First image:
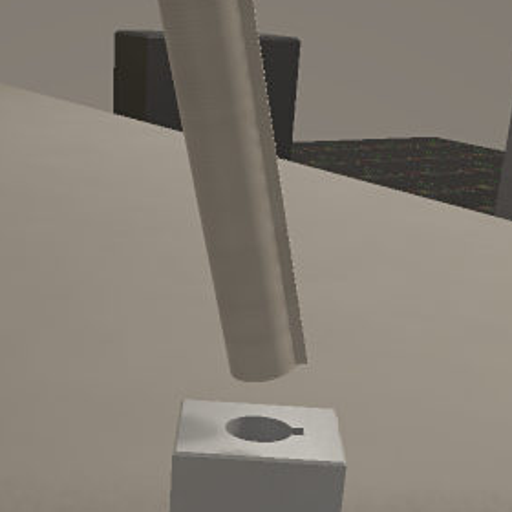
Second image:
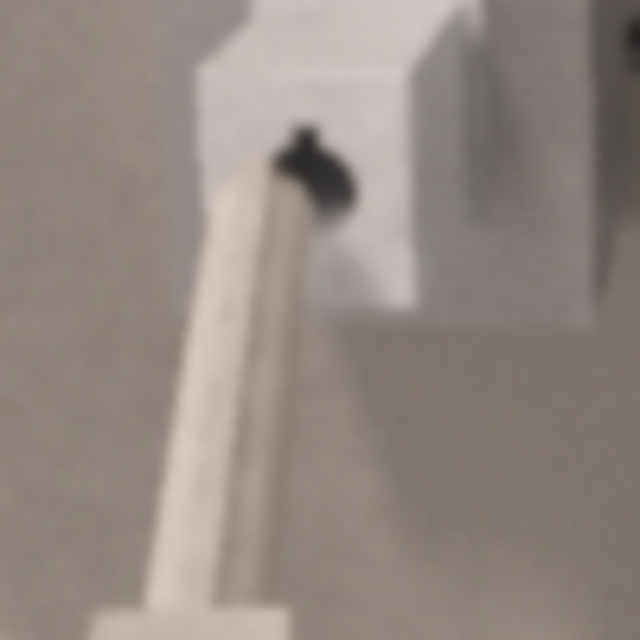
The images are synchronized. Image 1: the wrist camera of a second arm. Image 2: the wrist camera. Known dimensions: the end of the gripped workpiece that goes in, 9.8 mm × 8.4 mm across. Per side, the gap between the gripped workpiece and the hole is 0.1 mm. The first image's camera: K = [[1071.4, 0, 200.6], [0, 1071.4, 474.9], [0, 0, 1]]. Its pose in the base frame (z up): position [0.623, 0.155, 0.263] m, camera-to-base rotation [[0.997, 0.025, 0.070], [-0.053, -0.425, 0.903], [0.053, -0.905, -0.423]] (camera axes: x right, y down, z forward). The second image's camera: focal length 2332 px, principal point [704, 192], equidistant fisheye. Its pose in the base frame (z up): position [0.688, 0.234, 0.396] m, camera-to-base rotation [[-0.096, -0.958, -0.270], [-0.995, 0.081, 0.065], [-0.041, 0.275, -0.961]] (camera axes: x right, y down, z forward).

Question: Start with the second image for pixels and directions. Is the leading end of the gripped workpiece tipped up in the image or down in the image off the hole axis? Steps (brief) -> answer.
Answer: Leading end at [263, 217]
50 mm back along its center line: [211, 613]
If it were straight, that would be at [86, 451]
The difference has a component of 171.2 px down in the image
At about 14.73 px/mm, that's 171.2 / 14.73 = 11.6 mm
Its back end leans asin(11.6 / 50) = 13° that way, so its leading end points up in the image
Final answer: up
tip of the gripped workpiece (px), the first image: [263, 366]
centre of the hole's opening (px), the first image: [258, 428]
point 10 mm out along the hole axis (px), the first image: [265, 353]
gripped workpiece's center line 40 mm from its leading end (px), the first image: [204, 31]
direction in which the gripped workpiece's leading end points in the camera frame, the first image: [0.19, 0.83, 0.52]
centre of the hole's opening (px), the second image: [307, 191]
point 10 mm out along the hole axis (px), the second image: [282, 226]
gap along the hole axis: 7.6 mm
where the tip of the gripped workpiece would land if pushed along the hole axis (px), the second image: [283, 191]
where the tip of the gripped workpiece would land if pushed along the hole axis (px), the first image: [258, 422]

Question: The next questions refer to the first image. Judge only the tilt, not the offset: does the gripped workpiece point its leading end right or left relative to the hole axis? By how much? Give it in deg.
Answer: right, 13°

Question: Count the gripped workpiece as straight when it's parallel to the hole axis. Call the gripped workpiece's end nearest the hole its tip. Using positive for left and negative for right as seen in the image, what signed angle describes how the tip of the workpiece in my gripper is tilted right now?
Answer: -13°
